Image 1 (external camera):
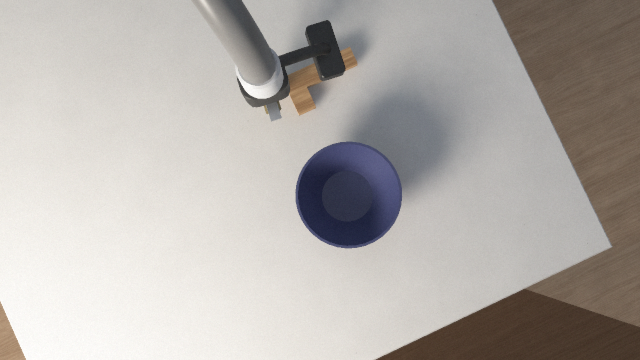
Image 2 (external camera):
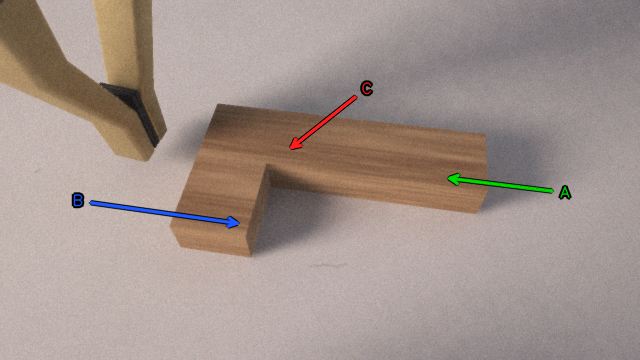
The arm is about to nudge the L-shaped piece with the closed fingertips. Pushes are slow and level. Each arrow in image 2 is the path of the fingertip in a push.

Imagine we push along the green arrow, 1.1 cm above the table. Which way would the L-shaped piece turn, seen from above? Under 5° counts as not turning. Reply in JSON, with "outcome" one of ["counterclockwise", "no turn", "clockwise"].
{"outcome": "no turn"}

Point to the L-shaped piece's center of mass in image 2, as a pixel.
(317, 167)
